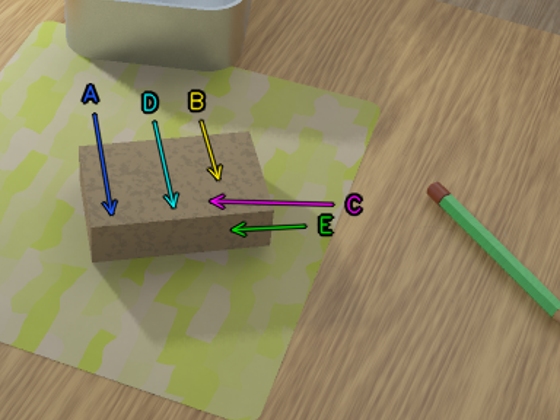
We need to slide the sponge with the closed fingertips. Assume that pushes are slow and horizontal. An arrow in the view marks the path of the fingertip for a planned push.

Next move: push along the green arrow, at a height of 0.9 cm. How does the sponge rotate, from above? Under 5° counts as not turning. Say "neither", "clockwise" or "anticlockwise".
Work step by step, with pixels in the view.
The push goes from (304, 226) to (232, 229).
In the view, it goes mostly left.
The center of mass is at (172, 195). Projected to the push's height, it's at (172, 201).
The push's line passes below the center of mass.
Pushing left, below the center of mass, turns it clockwise.
Answer: clockwise
